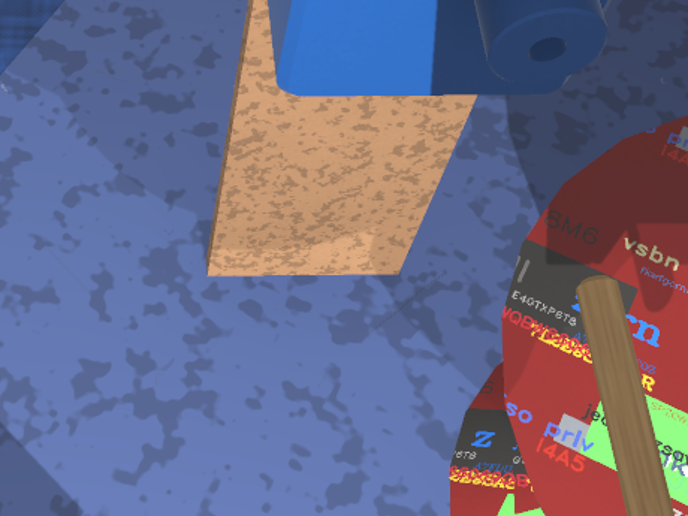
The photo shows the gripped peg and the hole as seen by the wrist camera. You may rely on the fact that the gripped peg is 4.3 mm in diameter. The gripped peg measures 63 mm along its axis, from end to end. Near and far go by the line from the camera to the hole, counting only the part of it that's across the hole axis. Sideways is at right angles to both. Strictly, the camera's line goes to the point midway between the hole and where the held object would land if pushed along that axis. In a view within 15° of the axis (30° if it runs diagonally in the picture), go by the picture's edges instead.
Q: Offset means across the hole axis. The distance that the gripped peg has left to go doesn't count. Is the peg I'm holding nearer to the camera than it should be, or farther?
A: It's nearer than it should be.
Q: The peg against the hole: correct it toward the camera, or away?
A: away
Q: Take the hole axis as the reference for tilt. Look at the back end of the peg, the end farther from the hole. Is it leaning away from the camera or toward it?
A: Away
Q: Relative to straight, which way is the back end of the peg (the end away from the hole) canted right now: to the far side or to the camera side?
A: Far side
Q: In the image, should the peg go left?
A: No
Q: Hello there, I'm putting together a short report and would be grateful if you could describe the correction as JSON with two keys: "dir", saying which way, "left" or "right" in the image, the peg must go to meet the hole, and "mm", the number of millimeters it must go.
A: {"dir": "right", "mm": 1.1}
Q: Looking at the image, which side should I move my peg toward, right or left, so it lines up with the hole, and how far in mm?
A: Right, 1.1 mm
